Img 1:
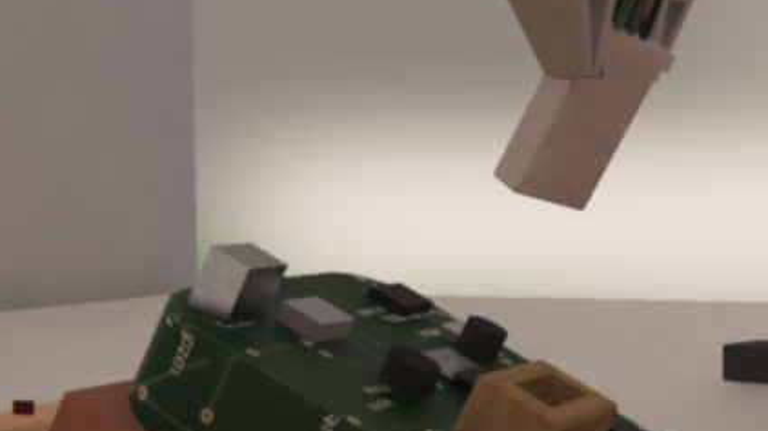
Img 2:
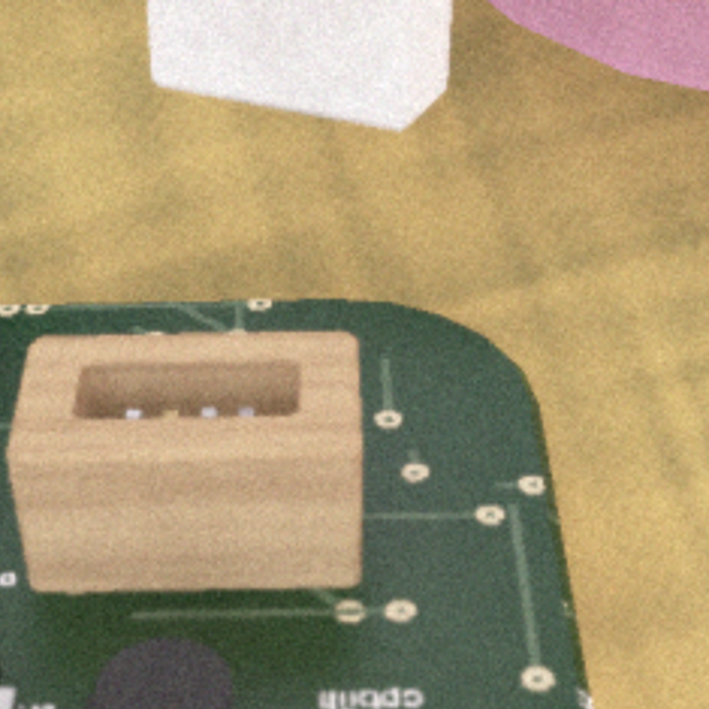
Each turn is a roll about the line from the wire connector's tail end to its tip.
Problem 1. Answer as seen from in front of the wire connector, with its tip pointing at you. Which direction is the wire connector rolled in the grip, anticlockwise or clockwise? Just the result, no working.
anticlockwise

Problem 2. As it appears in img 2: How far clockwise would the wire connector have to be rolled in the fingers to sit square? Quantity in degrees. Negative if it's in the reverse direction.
-25.3

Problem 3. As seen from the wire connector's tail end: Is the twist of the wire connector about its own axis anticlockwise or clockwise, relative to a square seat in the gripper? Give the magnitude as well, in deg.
clockwise, 25.3 degrees
